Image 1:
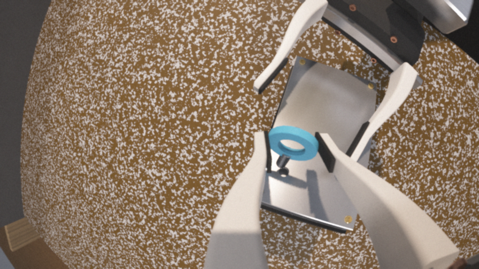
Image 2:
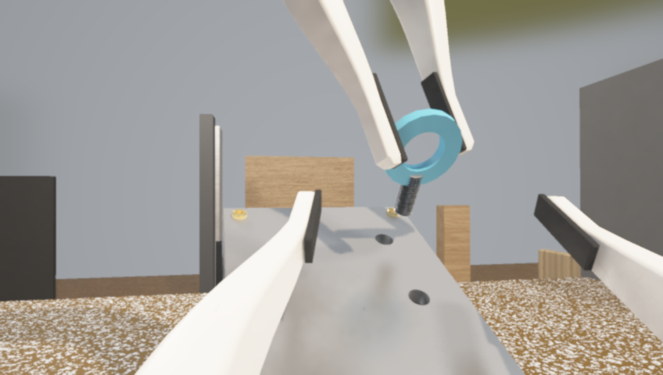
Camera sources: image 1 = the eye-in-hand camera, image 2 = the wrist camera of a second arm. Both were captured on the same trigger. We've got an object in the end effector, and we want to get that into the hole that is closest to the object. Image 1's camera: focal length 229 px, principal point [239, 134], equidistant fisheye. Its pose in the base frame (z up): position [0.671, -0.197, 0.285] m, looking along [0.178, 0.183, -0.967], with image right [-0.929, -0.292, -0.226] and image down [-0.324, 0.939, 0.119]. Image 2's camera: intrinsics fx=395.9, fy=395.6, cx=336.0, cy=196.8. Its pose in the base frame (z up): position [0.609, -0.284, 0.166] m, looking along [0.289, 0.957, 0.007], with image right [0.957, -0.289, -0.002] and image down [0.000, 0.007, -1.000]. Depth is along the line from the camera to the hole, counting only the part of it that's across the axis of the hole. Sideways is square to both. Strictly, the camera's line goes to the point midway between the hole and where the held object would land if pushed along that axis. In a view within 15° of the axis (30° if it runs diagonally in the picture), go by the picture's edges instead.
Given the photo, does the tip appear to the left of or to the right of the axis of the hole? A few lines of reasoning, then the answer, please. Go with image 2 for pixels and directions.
Tip at [402, 211], hole at [384, 239]
Gap along the axis ≈ 11.7 mm
Pushed straight in, it lands at [394, 240]
Its miss has a component of 10.5 px right
Scale that way ≈ 2.95 px/mm
Offset = 10.5 / 2.95 = 3.6 mm
=> Right
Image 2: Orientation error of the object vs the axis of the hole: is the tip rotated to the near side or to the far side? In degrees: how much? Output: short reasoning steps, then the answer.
Tip at [402, 211]
30 mm back along its center line: [426, 130]
If it were straight, that would be at [426, 124]
The difference has a component of 4.6 px to the near side
At about 1.01 px/mm, that's 4.6 / 1.01 = 4.6 mm
Its rear end leans asin(4.6 / 30) = 9° that way, so its tip points to the far side
=> 9° to the far side
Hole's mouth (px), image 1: [284, 171]
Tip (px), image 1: [280, 163]
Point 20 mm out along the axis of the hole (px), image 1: [289, 162]
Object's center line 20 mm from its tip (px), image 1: [290, 148]
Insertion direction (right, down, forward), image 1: [0.05, 0.38, 0.92]
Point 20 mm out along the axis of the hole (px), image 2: [397, 188]
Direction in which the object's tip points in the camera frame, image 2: [-0.12, 0.78, 0.61]
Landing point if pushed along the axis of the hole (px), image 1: [278, 168]
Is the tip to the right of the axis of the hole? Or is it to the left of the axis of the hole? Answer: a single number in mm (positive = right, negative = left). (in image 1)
-3.8
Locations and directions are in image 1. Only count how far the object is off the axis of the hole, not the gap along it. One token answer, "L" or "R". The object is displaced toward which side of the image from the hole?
L
